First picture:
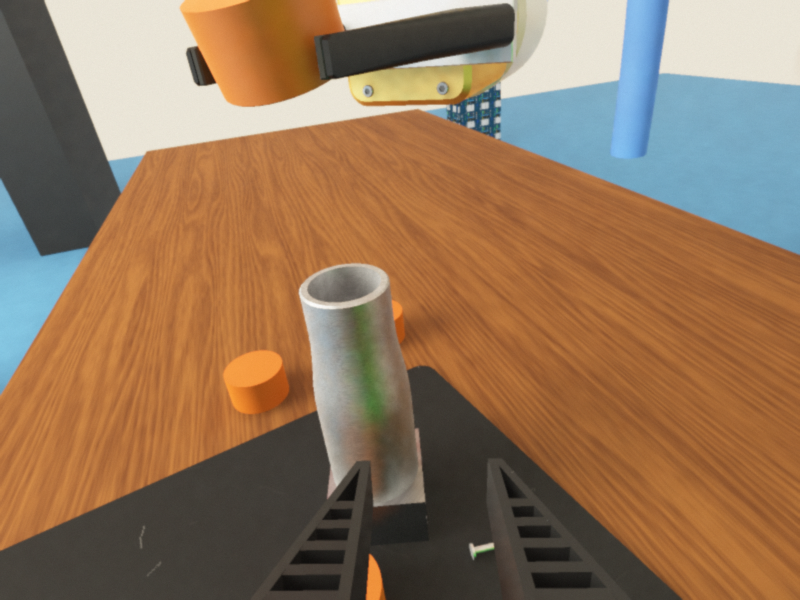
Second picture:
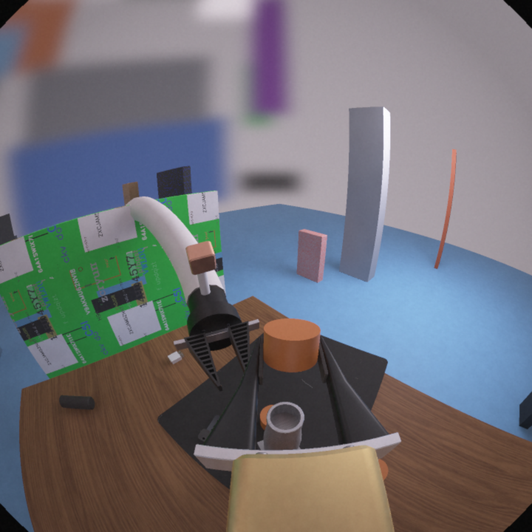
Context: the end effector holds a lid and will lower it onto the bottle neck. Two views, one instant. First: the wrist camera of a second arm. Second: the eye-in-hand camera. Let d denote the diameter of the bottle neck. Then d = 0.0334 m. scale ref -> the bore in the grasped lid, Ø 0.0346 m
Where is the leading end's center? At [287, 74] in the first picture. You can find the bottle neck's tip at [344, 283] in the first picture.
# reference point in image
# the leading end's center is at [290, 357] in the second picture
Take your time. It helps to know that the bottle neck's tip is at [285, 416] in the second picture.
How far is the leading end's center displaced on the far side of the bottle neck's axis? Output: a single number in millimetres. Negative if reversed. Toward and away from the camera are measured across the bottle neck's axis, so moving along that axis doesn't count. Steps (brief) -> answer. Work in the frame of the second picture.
The second picture: leading end at [290, 357], bottle neck at [285, 416]
The first picture: leading end at [287, 74], bottle neck at [344, 283]
Let g be the gap along the axis, d the offset away from the second picture's camera, and s the offset to the right in the second picture
s ≈ -1.5 mm
In the second picture it looks 41.1 mm out along the axis: 0.45 g + 0.89 d + 0.01 s = 41.1
In the first picture it looks 59.7 mm out along the axis: 0.89 g - 0.34 d + 0.32 s = 59.7
Solving: g = 71.5 mm, d = 10.1 mm
So: 10.1
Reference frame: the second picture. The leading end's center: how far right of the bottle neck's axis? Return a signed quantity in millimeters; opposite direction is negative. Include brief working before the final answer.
Leading end at [290, 357], bottle neck at [285, 416]
Gap along the axis ≈ 71.7 mm
Pushed straight on, it lands at [284, 407]
Its miss has a component of 1.6 px left
Scale that way ≈ 1.12 px/mm
Offset = 1.6 / 1.12 = 1.4 mm
So: -1.4
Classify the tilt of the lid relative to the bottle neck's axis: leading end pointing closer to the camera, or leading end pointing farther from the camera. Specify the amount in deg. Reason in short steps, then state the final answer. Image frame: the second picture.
Leading end at [290, 357]
20 mm back along its center line: [292, 331]
If it were straight, that would be at [292, 336]
The difference has a component of 6.1 px farther from the camera
At about 1.02 px/mm, that's 6.1 / 1.02 = 6.0 mm
Its upper end leans asin(6.0 / 20) = 17° that way, so its leading end points closer to the camera
So: 17° closer
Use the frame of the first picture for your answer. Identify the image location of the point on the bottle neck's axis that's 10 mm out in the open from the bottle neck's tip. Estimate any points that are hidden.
[340, 258]
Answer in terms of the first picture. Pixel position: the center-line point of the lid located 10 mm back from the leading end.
[272, 35]
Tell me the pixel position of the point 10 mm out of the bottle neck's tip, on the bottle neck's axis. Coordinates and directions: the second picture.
[286, 411]
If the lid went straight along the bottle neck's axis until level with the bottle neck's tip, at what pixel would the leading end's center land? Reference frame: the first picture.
[330, 296]
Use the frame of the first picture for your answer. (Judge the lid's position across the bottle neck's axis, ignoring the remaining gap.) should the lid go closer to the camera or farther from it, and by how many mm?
farther from the camera, 8.1 mm
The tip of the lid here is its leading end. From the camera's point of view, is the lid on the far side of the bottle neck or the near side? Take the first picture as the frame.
The near side
